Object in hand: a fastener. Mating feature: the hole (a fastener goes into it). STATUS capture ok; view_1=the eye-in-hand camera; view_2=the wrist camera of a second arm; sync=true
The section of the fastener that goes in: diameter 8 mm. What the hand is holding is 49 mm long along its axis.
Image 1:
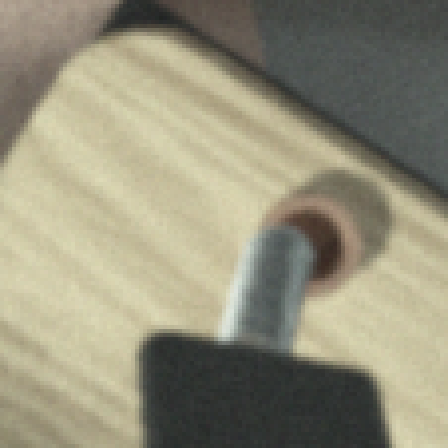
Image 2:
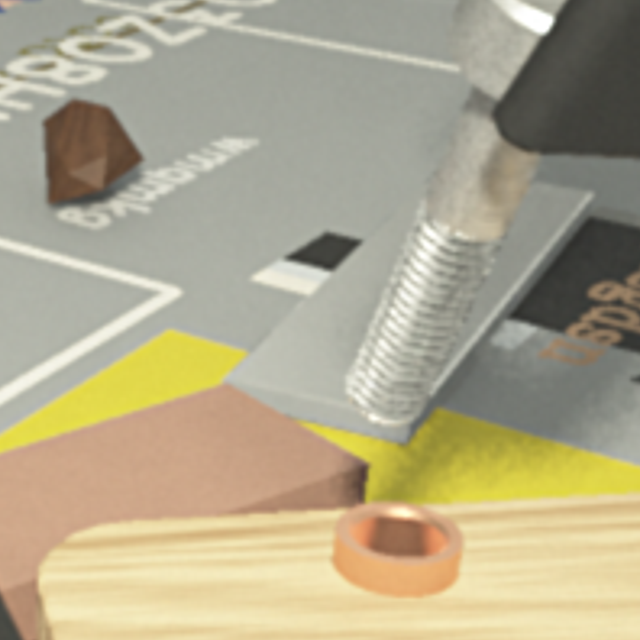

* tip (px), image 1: [278, 254]
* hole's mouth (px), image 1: [308, 248]
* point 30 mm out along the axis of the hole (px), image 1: [314, 282]
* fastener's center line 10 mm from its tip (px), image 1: [267, 297]
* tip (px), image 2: [383, 396]
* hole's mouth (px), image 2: [399, 532]
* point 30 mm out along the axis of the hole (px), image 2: [433, 260]
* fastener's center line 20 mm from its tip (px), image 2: [451, 246]
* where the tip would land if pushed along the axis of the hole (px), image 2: [366, 539]
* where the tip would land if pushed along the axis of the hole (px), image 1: [278, 238]

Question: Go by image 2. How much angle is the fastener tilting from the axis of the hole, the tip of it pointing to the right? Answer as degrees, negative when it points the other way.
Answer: -13

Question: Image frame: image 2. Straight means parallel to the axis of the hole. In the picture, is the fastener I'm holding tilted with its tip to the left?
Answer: Yes

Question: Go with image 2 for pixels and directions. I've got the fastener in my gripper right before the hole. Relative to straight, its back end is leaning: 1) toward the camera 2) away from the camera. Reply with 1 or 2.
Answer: 1

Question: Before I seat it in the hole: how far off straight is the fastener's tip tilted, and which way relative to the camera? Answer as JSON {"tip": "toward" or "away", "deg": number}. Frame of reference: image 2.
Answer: {"tip": "away", "deg": 18}

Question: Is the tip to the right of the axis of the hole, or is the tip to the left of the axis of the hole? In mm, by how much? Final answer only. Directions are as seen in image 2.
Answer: left, 3.1 mm

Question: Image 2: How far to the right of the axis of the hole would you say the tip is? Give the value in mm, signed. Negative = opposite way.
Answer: -3.1

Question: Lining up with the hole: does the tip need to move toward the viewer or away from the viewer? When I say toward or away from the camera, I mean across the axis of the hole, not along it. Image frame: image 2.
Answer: away
